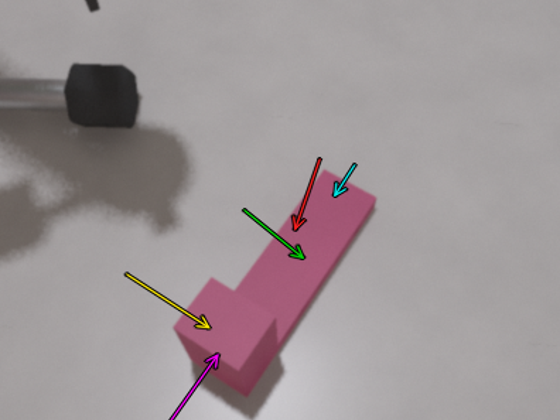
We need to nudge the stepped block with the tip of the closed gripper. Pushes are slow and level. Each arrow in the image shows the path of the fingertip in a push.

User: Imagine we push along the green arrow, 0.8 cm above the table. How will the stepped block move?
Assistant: It slides, and turns clockwise by about 20° (seen from above).
